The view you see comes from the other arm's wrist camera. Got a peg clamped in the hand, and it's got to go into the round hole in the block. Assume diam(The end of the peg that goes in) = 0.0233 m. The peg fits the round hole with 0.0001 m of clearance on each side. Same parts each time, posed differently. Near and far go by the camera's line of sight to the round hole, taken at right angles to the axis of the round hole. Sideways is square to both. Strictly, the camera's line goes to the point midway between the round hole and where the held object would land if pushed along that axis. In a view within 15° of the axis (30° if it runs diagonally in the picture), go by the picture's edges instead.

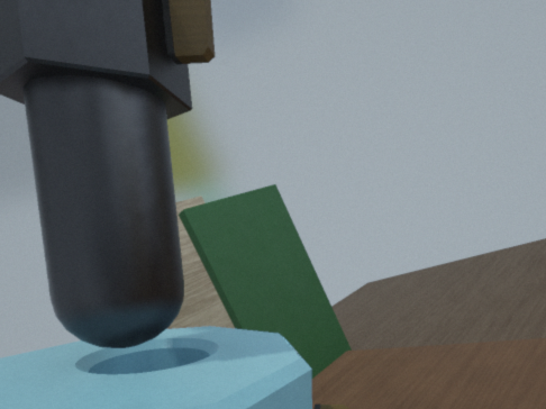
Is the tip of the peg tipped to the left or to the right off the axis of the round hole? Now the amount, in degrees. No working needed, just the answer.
Right, 4 deg

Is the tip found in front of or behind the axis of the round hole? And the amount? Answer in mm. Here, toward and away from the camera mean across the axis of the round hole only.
In front, 2.9 mm

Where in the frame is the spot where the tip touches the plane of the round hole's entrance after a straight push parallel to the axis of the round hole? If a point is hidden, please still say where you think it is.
x=129, y=359

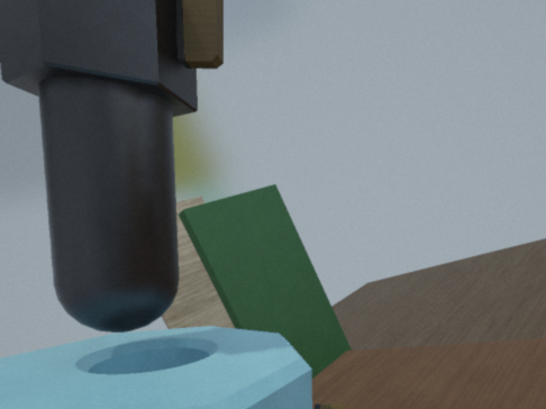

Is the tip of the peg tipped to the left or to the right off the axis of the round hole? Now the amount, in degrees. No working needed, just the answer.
Right, 1 deg

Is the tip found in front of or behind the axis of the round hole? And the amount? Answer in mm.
Behind, 4.7 mm

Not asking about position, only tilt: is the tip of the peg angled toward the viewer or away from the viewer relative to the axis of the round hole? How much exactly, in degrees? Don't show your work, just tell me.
Away, 3 deg

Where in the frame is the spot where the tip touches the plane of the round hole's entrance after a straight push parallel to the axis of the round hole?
x=125, y=351

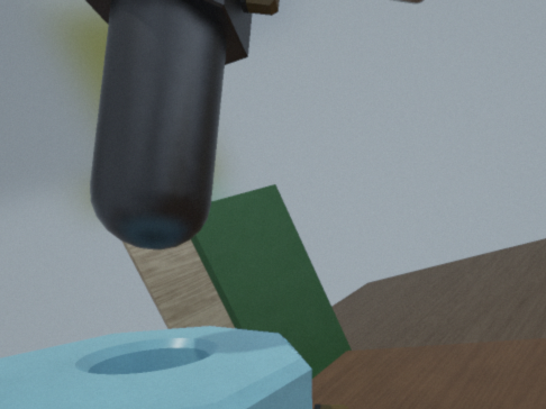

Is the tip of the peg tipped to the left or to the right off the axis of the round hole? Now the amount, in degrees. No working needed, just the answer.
Left, 7 deg

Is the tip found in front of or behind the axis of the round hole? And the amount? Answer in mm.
0.0 mm

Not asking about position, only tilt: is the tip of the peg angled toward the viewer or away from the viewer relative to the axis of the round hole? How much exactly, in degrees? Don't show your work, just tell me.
Toward, 4 deg

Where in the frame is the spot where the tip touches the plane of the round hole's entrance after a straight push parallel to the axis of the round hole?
x=152, y=353
